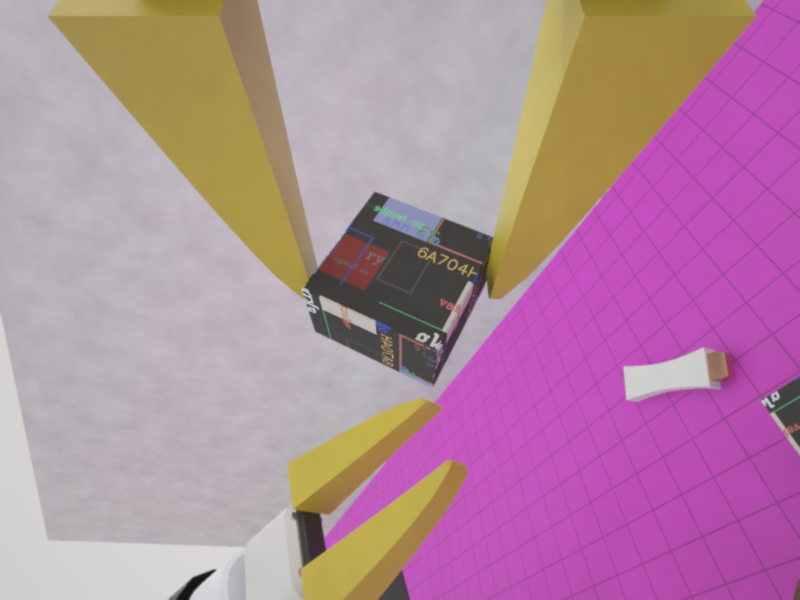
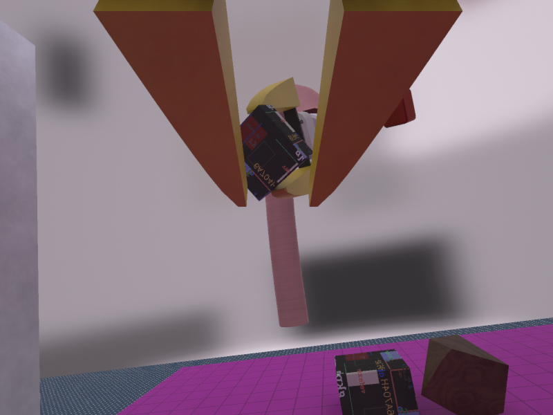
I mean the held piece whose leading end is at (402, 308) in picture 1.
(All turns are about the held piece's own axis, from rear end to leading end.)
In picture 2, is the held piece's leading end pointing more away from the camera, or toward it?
toward
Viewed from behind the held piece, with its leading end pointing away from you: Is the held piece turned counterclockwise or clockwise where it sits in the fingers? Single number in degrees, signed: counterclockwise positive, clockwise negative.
-27
